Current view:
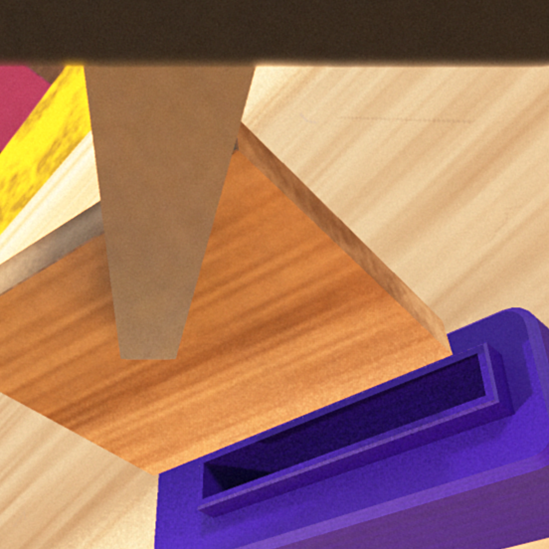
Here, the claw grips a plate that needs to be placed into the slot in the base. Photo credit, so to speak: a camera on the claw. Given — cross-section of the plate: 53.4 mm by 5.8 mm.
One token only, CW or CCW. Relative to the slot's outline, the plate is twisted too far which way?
CCW
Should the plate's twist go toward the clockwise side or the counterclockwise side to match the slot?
clockwise
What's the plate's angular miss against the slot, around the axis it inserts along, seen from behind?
4.1 degrees counterclockwise
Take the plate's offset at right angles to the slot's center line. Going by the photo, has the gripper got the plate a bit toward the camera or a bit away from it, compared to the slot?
A bit toward the camera, 1.1 mm.
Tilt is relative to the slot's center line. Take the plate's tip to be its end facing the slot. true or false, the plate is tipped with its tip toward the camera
false
